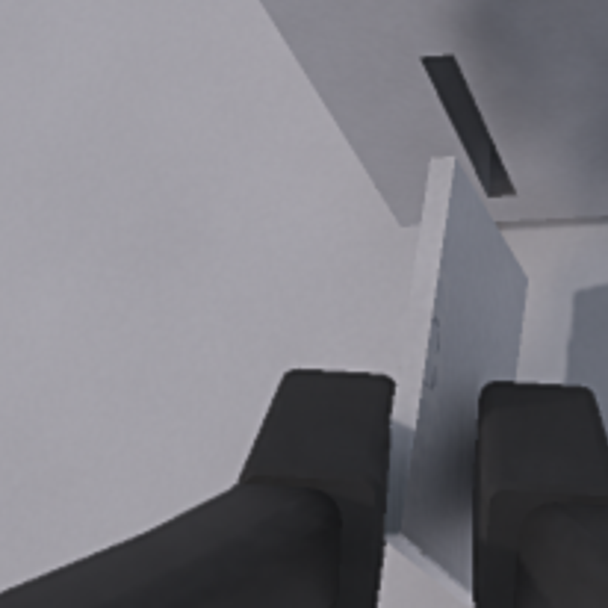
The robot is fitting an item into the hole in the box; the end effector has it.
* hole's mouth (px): [472, 132]
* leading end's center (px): [483, 220]
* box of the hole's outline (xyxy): [418, 54, 518, 197]
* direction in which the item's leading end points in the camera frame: [0.13, -0.95, 0.27]
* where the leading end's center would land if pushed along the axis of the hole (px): [488, 146]
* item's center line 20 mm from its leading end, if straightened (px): [470, 436]
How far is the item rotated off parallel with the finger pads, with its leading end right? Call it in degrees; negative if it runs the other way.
4
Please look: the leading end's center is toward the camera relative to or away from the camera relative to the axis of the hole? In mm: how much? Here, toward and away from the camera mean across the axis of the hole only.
away, 2.5 mm
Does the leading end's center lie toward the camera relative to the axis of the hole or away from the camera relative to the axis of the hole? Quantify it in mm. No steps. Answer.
away, 2.5 mm
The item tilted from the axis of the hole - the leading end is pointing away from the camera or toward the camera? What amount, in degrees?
toward, 1°
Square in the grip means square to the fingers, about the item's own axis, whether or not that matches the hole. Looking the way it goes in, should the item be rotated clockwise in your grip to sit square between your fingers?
Yes
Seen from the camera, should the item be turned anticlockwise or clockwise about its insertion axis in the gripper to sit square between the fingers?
Clockwise
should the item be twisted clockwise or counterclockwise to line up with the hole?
clockwise
